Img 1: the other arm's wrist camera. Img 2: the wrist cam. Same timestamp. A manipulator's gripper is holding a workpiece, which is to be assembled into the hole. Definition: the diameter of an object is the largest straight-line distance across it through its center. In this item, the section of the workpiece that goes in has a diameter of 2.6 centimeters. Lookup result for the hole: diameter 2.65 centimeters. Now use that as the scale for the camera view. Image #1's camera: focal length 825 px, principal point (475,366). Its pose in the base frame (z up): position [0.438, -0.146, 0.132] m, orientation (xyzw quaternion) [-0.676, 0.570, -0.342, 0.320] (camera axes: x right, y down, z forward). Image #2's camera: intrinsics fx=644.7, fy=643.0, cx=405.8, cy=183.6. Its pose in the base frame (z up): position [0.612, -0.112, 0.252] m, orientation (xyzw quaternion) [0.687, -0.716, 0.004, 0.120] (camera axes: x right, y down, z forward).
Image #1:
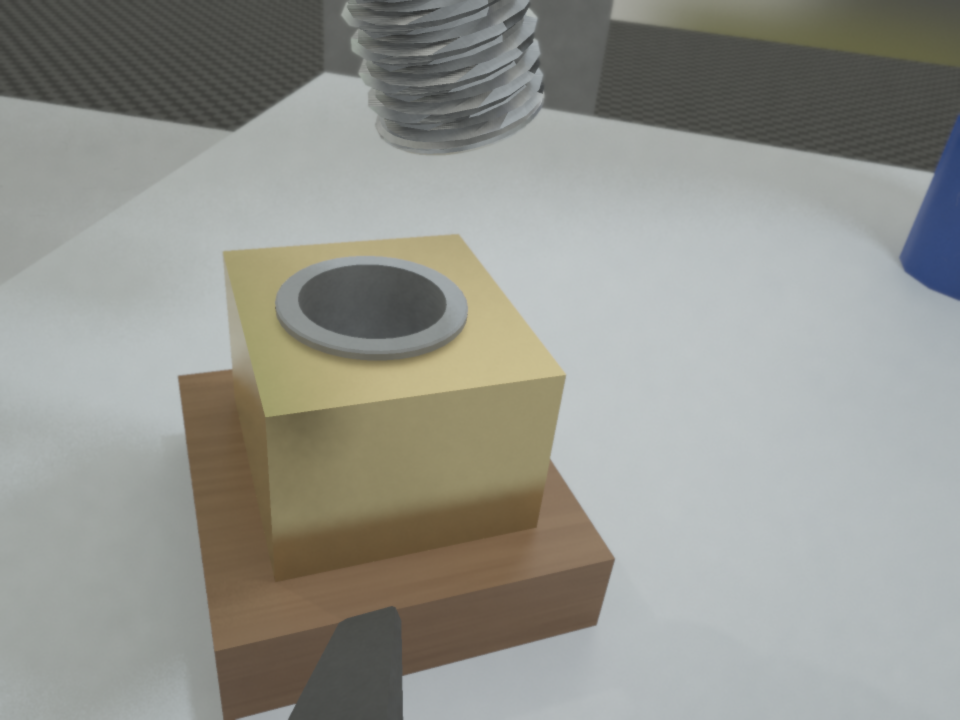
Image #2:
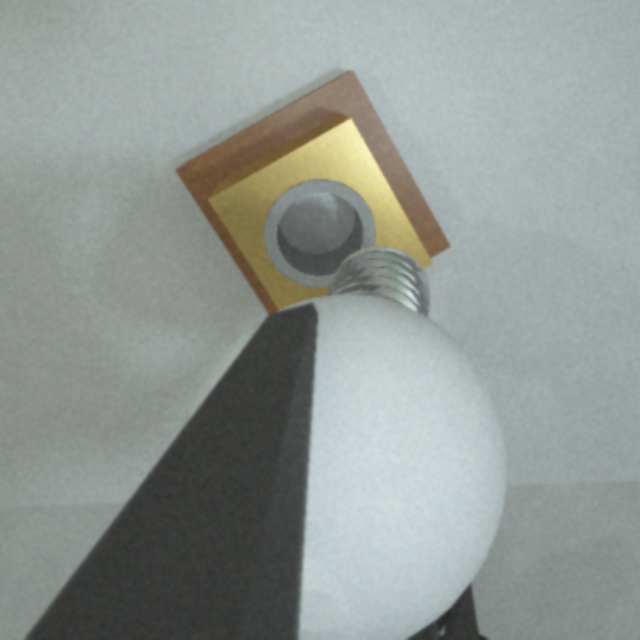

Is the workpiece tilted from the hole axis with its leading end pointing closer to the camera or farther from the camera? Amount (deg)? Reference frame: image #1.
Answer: 8 degrees farther

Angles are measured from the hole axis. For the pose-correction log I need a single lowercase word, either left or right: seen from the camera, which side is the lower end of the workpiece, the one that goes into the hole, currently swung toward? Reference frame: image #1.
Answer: right

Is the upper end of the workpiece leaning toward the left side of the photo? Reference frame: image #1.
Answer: Yes

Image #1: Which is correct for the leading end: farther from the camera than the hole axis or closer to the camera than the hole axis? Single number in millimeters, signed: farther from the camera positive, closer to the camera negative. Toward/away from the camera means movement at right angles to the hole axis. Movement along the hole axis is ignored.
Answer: -8.3

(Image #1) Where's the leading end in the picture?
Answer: (460,113)

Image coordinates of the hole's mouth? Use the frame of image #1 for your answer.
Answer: (373,299)

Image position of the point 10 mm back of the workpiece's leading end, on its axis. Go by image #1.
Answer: (447,47)

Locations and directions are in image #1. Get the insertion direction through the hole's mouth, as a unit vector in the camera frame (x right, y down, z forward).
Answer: [-0.10, 0.82, 0.56]

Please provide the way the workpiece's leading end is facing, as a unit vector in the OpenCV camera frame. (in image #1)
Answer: [0.18, 0.72, 0.67]

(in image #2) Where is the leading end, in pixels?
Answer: (381,288)

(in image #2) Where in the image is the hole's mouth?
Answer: (320,234)

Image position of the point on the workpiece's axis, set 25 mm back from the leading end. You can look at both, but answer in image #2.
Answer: (369,344)

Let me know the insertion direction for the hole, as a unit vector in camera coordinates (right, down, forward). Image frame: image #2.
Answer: [-0.18, -0.16, 0.97]

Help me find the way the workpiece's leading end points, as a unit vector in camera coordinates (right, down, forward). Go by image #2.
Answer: [0.07, -0.35, 0.94]

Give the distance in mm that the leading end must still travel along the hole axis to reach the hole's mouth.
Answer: 37.2 mm

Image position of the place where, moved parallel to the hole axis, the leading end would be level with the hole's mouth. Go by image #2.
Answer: (364,251)

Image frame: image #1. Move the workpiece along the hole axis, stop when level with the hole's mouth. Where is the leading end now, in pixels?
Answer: (442,327)

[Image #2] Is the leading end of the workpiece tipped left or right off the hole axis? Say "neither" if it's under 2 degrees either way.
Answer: Right
